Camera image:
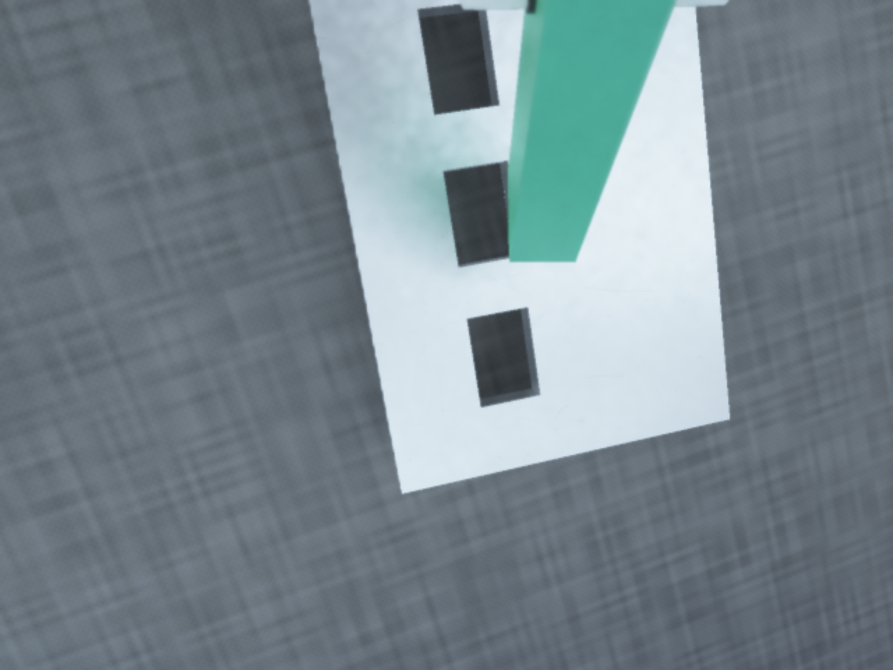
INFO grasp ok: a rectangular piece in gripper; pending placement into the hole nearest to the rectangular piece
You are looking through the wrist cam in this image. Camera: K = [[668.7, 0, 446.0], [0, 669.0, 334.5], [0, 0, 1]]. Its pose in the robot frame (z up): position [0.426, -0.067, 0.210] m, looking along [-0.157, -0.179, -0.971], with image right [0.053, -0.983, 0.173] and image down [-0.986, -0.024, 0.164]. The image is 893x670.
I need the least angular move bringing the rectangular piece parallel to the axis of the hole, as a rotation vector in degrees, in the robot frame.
[13, -26, 0]

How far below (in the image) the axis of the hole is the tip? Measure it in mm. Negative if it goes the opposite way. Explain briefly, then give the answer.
Tip at [541, 215], hole at [482, 214]
Gap along the axis ≈ 29.5 mm
Pushed straight in, it lands at [504, 216]
Its miss has a component of 2.2 px down in the image
Scale that way ≈ 4.01 px/mm
Offset = 2.2 / 4.01 = 0.5 mm
=> 0.5

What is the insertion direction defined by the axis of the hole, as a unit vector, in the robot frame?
[0.00, 0.00, -1.00]

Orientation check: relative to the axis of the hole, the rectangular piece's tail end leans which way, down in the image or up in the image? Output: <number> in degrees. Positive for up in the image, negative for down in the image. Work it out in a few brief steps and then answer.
Tip at [541, 215]
50 mm back along its center line: [577, 51]
If it were straight, that would be at [652, 211]
The difference has a component of 164.4 px up in the image
At about 7.45 px/mm, that's 164.4 / 7.45 = 22.1 mm
Its tail end leans asin(22.1 / 50) = 26° that way, so its tip points down in the image
=> 26

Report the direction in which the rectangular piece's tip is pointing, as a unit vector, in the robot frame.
[-0.43, -0.21, -0.88]

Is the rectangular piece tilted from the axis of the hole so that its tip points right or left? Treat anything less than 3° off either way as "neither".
Right

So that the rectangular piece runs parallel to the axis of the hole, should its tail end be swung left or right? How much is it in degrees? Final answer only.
11° right

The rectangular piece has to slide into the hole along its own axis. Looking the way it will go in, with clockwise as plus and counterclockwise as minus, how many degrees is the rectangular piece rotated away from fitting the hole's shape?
+12°

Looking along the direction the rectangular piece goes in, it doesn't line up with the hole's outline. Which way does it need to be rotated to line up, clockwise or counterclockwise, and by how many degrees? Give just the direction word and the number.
counterclockwise 12
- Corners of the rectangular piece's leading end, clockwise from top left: [507, 170], [571, 170], [575, 262], [509, 262]
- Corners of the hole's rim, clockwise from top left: [442, 170], [507, 160], [521, 256], [458, 267]
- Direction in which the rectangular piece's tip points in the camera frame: [0.03, 0.29, 0.96]
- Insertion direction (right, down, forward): [-0.17, -0.16, 0.97]
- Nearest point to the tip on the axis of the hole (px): [514, 212]
